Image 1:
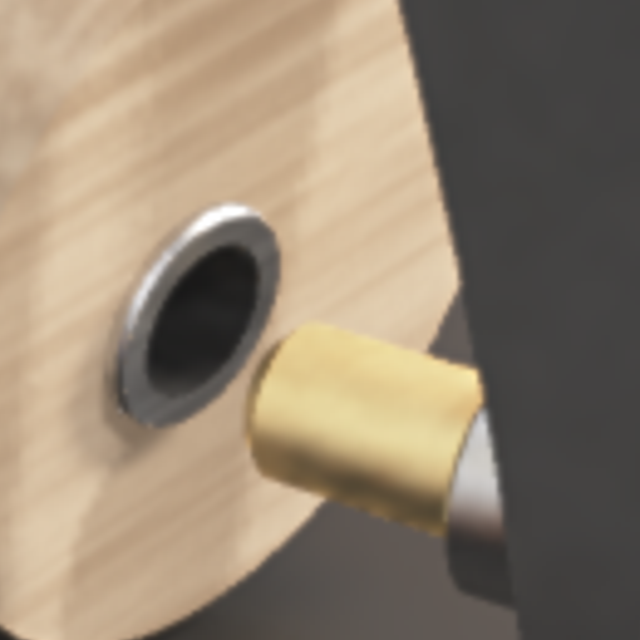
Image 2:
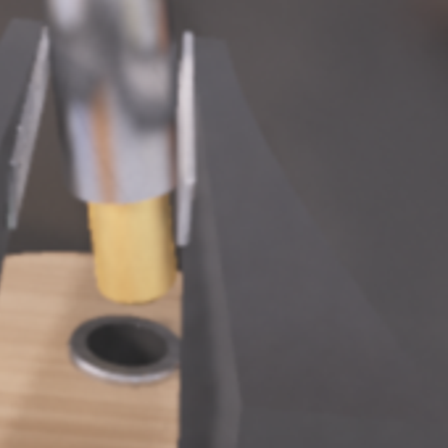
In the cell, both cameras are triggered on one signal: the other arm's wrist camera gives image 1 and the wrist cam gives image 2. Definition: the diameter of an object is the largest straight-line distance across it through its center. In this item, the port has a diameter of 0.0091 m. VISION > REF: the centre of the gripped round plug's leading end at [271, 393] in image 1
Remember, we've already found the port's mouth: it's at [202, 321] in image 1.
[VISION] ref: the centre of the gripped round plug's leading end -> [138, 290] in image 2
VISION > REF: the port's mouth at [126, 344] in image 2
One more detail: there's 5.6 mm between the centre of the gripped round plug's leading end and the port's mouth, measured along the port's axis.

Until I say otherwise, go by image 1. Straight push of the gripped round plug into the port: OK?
No. Swing the gripped round plug's rear end 11° toward the bottom of the picture and 5° to the near side, pivoting on its tip. Shift the gripped round plug 1.5 mm toward the top of the picture and 0.5 mm to the near side. Then slide it straight in.
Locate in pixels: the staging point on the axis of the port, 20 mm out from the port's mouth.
[494, 489]
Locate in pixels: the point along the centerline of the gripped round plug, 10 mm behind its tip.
[439, 448]
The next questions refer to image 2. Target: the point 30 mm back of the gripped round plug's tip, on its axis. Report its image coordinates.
[110, 32]
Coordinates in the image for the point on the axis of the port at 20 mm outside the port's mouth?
[145, 169]
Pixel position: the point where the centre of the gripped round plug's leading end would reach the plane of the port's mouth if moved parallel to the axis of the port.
[133, 338]
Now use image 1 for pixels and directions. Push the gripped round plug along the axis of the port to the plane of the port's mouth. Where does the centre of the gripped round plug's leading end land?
[192, 348]
